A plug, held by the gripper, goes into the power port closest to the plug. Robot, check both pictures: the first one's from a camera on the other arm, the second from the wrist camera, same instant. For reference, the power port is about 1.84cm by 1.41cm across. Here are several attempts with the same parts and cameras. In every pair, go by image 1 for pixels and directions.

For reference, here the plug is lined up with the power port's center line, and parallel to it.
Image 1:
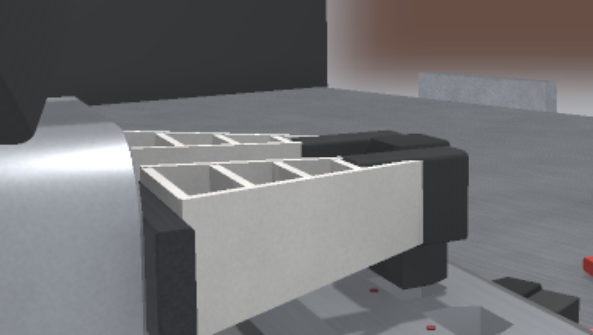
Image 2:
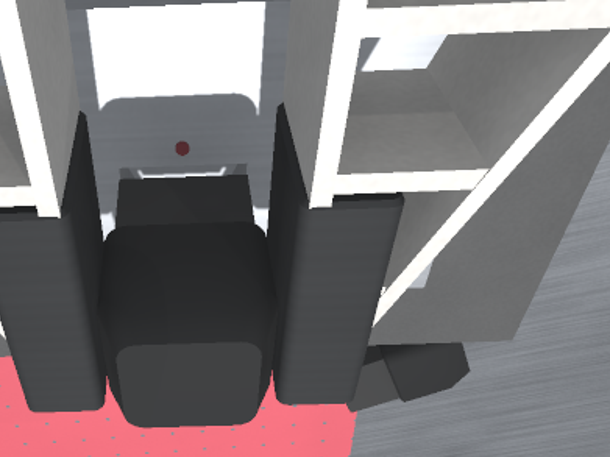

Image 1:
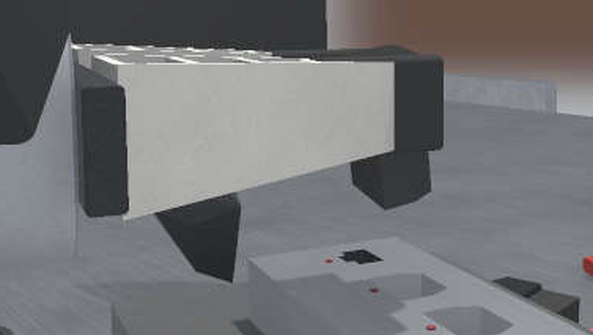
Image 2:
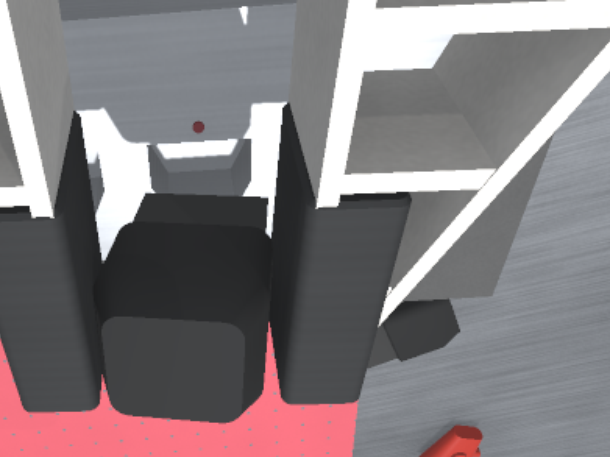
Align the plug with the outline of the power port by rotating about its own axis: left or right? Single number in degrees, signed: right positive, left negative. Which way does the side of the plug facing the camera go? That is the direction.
+2
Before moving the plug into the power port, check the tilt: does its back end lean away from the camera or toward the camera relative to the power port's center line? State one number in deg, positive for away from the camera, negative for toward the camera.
-12
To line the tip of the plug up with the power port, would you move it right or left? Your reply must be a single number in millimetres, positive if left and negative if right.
-3.8
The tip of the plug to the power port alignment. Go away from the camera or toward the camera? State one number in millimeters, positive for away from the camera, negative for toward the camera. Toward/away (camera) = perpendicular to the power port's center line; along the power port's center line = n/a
+1.9
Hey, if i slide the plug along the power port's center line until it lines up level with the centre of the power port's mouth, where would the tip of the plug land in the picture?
(394, 287)
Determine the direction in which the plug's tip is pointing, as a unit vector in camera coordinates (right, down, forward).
[0.09, 0.95, 0.30]

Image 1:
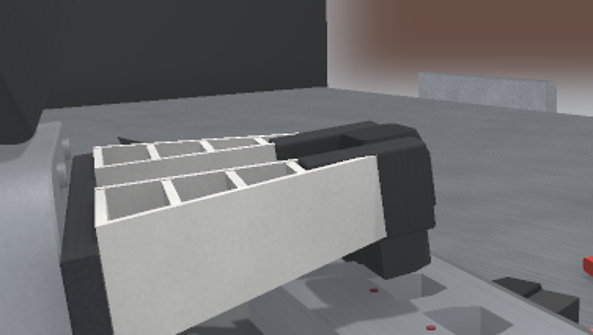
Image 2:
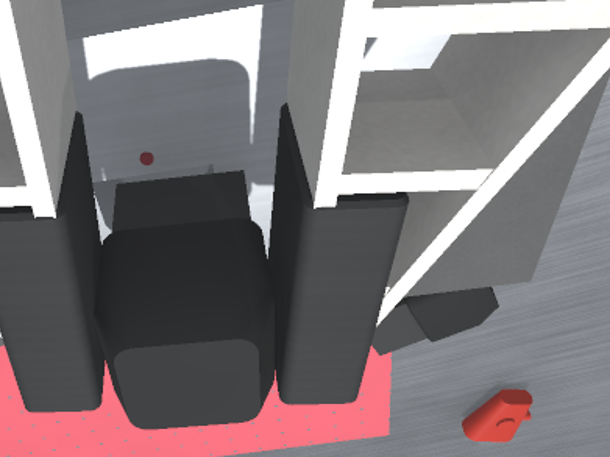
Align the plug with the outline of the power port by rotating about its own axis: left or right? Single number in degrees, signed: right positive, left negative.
+4
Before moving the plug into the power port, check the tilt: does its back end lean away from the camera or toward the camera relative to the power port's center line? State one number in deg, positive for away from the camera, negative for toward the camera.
-2
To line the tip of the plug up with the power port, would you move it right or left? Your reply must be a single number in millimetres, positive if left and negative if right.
-3.6
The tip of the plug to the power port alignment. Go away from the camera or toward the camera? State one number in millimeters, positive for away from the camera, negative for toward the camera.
-2.8
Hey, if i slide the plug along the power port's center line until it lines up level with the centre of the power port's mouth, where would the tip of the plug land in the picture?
(395, 281)
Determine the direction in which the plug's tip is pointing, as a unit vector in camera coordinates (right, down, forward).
[0.12, 0.98, 0.13]

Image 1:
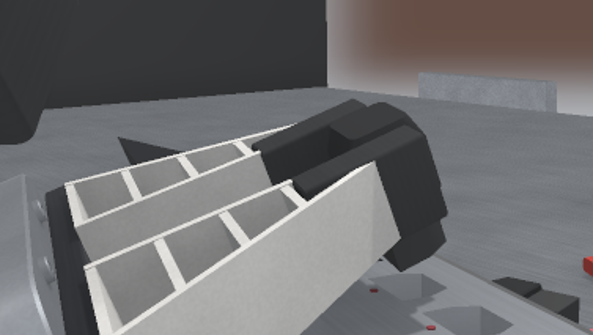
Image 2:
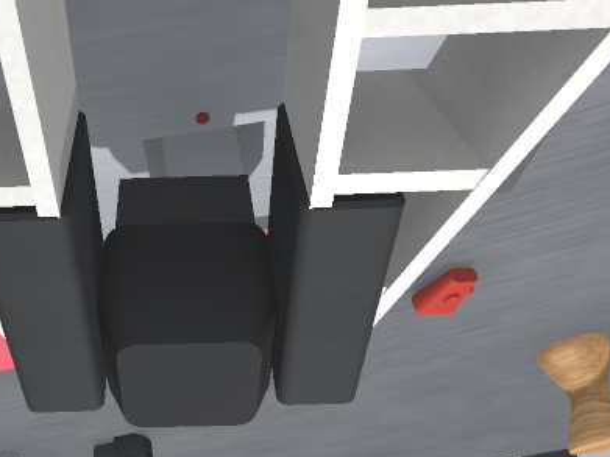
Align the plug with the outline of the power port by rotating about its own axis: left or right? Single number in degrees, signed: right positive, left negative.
+5
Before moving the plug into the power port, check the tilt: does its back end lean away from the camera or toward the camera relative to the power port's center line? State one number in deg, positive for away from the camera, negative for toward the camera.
-14
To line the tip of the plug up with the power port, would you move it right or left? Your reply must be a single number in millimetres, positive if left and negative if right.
+0.1
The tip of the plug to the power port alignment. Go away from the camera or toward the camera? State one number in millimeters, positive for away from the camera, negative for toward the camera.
+5.2
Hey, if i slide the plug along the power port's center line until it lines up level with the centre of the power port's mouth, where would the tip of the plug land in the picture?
(410, 291)
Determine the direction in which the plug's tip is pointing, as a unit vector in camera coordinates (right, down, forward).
[0.30, 0.90, 0.31]
